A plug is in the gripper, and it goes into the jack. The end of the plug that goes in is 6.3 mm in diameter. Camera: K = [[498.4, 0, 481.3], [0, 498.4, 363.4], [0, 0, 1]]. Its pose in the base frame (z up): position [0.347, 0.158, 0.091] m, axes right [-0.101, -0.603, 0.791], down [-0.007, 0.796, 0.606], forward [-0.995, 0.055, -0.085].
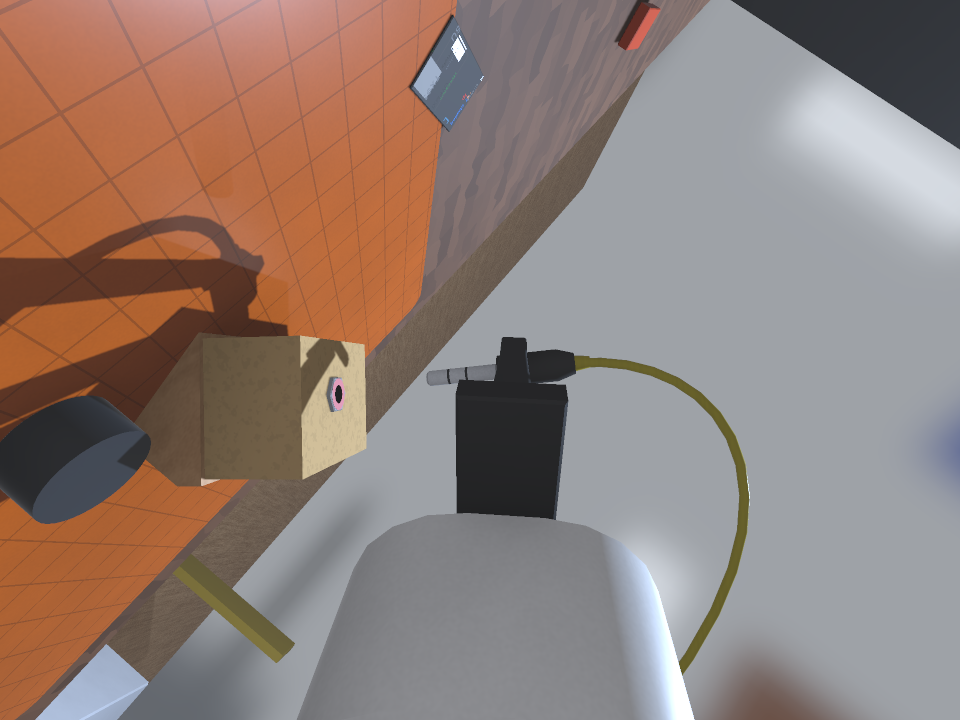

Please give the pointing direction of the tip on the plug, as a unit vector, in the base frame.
[-0.05, 0.69, -0.73]
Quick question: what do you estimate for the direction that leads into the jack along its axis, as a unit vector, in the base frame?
[0.00, 0.62, -0.78]
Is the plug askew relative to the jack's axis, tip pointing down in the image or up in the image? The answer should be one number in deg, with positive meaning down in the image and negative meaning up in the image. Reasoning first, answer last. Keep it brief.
Tip at (427, 378)
50 mm back along its center line: (547, 366)
If it were straight, that would be at (548, 376)
The difference has a component of 10.2 px up in the image
At about 2.47 px/mm, that's 10.2 / 2.47 = 4.1 mm
Its rear end leans asin(4.1 / 50) = 5° that way, so its tip points down in the image
So: 5
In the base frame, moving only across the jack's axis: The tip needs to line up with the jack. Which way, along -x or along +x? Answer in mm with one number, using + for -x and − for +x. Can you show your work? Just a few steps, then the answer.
Move down in the image ≈ 5.4 mm, along [0.03, 0.78, 0.62]
Move farther from the camera ≈ -28.0 mm, along [-1.00, 0.02, 0.02]
x: 5.4 × 0.03 + -28.0 × -1.0 = 28.2 mm
So: -28.2
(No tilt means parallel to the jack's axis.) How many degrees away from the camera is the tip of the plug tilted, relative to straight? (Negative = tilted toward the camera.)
3°
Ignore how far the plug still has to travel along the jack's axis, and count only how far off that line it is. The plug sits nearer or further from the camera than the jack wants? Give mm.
Further, 28.0 mm.
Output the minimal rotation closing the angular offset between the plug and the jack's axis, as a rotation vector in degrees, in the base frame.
[-5, -2, -2]
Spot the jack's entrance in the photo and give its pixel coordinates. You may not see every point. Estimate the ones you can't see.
(338, 394)
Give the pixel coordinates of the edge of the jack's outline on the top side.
(338, 384)
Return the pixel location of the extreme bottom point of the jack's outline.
(338, 403)
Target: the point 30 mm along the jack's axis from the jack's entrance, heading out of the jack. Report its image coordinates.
(418, 392)
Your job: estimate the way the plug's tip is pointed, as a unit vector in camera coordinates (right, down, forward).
[-0.98, 0.11, 0.15]
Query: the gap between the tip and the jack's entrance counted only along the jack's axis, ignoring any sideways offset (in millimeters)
27.3
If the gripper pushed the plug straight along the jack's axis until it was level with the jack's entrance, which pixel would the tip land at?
(364, 380)
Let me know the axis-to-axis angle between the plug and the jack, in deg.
6
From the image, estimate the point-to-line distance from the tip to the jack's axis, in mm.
28.5
